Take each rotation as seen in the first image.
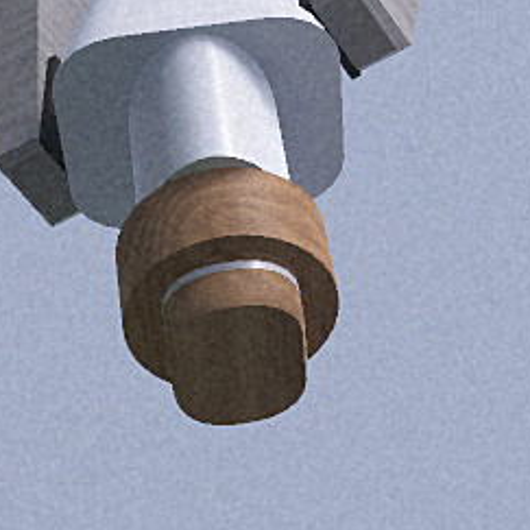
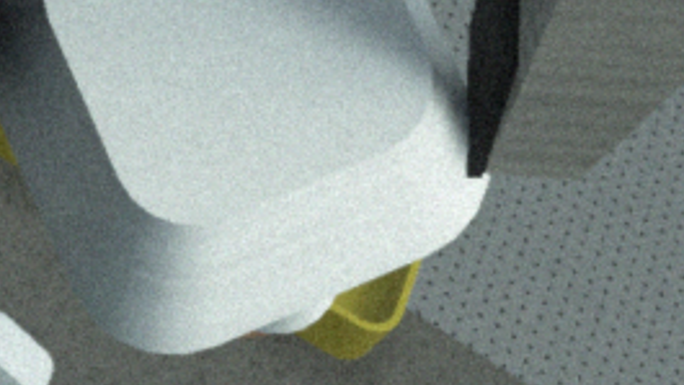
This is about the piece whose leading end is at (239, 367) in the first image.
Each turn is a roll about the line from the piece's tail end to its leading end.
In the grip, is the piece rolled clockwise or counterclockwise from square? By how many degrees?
clockwise, 28 degrees
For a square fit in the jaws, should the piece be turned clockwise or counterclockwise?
counterclockwise
